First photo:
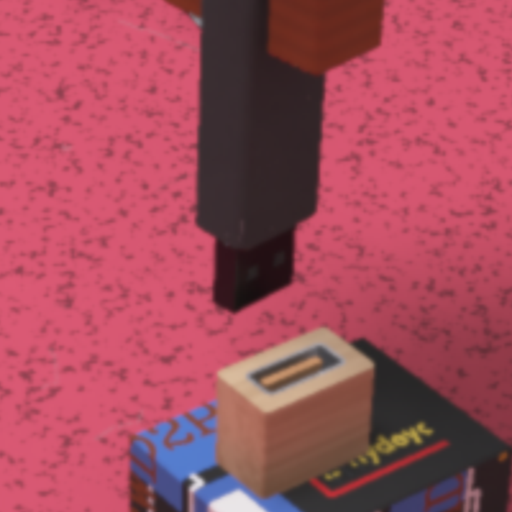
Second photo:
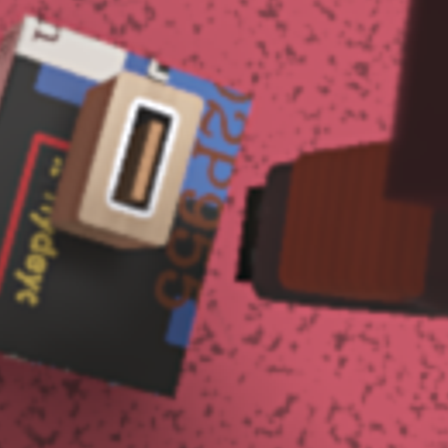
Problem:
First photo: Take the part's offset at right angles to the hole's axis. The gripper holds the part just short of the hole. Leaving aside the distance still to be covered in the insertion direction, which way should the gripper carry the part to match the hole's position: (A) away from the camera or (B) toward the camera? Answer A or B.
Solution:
B
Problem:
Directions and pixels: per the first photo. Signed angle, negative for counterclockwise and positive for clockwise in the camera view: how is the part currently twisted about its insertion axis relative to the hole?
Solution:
-8°
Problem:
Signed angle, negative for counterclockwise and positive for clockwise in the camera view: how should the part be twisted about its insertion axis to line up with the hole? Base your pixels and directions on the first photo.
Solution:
8°
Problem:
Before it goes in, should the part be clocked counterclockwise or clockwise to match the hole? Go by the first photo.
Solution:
clockwise
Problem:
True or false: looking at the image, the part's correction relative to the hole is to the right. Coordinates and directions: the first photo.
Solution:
True
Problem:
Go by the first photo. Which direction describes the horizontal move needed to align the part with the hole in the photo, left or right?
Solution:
Right
